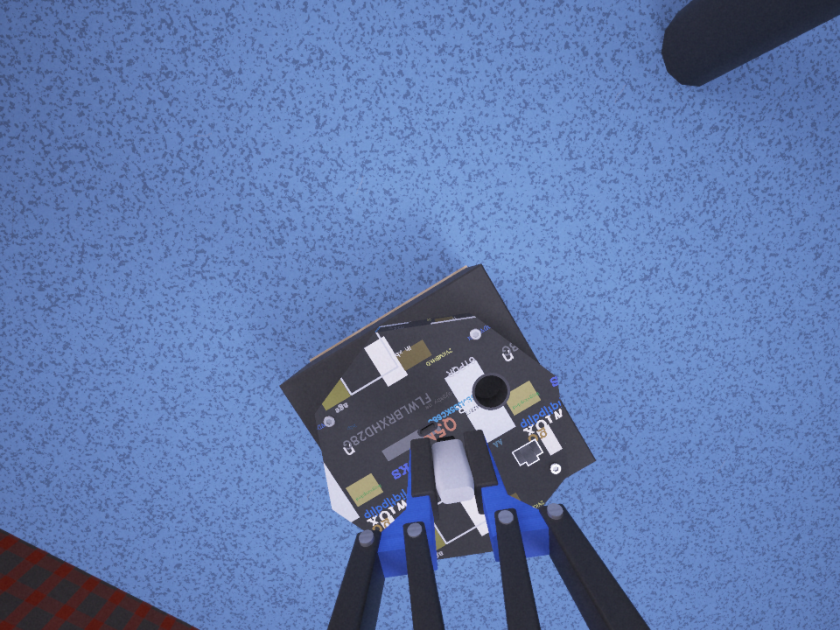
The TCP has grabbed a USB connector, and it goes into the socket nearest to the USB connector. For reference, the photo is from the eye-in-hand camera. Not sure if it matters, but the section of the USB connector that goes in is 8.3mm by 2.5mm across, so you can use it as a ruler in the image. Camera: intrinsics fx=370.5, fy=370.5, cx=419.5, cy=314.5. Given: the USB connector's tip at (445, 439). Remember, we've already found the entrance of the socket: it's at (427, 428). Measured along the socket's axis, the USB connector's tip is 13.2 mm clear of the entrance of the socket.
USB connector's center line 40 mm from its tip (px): (457, 494)
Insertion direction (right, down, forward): [-0.01, -0.09, 1.00]
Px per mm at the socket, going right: 2.1
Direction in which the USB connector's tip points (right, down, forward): [-0.03, -0.14, 0.99]
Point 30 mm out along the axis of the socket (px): (429, 458)
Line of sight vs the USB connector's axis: 27 deg
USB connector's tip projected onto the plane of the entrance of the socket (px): (443, 427)
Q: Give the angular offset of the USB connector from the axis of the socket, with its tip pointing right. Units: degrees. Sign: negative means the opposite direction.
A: -1
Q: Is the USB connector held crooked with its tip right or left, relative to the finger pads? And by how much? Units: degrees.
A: Left, 2 deg
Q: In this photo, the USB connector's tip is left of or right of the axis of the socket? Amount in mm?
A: Right, 7.6 mm
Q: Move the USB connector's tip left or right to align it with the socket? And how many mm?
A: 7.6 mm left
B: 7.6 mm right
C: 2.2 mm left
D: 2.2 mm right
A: A
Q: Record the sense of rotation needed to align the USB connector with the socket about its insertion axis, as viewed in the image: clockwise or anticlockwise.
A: anticlockwise
